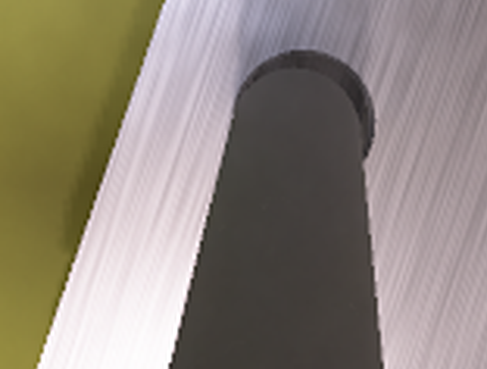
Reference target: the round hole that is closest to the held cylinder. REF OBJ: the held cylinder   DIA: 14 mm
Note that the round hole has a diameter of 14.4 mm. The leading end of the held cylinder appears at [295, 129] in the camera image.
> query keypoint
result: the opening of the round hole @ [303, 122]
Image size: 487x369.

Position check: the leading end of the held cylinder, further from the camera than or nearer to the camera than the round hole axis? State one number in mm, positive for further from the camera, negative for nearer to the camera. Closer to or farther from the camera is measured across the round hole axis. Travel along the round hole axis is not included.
0.5

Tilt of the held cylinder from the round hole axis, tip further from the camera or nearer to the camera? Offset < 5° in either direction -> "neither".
neither

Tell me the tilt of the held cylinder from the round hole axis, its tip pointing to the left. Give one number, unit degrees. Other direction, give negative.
-3

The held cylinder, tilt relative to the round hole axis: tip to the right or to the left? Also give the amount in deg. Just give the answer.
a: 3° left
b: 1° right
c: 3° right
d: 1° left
c
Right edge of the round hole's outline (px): [369, 116]
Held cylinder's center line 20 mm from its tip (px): [290, 200]
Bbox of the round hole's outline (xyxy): [237, 55, 369, 189]
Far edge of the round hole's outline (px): [309, 188]

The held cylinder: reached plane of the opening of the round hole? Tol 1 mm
Yes
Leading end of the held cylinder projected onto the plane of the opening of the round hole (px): [295, 127]
